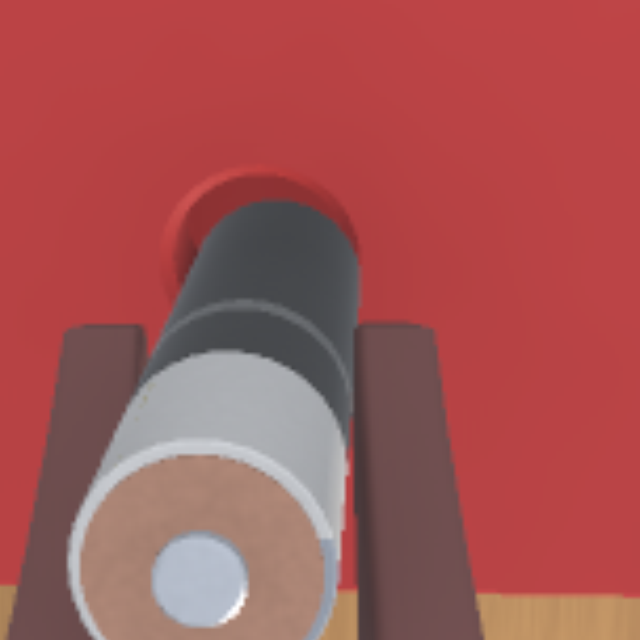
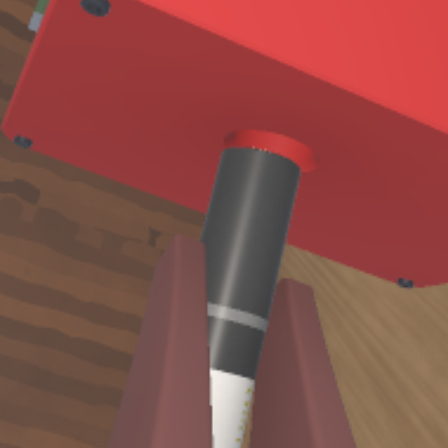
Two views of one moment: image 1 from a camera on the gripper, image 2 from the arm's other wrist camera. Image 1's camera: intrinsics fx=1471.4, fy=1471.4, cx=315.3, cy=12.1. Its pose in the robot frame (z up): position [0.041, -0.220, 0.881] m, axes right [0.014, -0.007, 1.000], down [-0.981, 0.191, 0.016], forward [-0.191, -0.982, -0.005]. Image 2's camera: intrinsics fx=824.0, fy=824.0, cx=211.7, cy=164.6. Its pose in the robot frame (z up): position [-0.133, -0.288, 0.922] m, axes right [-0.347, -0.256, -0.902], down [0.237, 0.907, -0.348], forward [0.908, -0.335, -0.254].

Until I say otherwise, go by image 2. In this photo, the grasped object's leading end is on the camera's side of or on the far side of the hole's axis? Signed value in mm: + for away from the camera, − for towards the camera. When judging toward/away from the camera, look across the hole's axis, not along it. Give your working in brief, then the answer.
Image 2: tip at [261, 160], hole at [271, 152]
Image 1: tip at [277, 279], hole at [259, 262]
Let g be the gap along the axis, d the offset away from image 2's camera, and s the offset to the right in image 2
s ≈ -1.3 mm
In image 2 it looks 1.8 mm out along the axis: 0.93 g + 0.37 d = 1.8
In image 1 it looks 1.3 mm out along the axis: 0.36 g - 0.84 d + 0.41 s = 1.3
Solving: g = 2.4 mm, d = -1.2 mm
Final answer: -1.2

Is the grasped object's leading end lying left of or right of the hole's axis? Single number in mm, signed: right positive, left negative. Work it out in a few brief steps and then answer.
Tip at [261, 160], hole at [271, 152]
Gap along the axis ≈ 2.4 mm
Pushed straight in, it lands at [264, 148]
Its miss has a component of 7.5 px left
Scale that way ≈ 5.67 px/mm
Offset = 7.5 / 5.67 = 1.3 mm
Final answer: -1.3

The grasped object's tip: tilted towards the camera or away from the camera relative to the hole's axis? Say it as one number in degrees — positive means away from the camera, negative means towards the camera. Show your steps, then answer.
If it were straight, the grasped object would be seen about 69° from end-on
It's seen about 74° from end-on
Its back end leans 74 - 69 = 5° away from the camera, so its tip points towards the camera
Final answer: -5

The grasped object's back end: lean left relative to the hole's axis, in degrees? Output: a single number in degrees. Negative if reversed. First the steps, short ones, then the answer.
Tip at [261, 160]
30 mm back along its center line: [222, 329]
If it were straight, that would be at [218, 326]
The difference has a component of 4.2 px right
At about 6.1 px/mm, that's 4.2 / 6.1 = 0.7 mm
Its back end leans asin(0.7 / 30) = 1° that way, so its tip points left
Final answer: -1

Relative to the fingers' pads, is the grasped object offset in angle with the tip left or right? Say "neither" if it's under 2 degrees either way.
left
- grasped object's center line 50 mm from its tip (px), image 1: [201, 573]
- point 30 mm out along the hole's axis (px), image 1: [239, 421]
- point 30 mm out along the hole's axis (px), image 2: [229, 316]
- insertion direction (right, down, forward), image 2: [0.26, -0.91, 0.33]
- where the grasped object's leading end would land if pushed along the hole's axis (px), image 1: [278, 269]
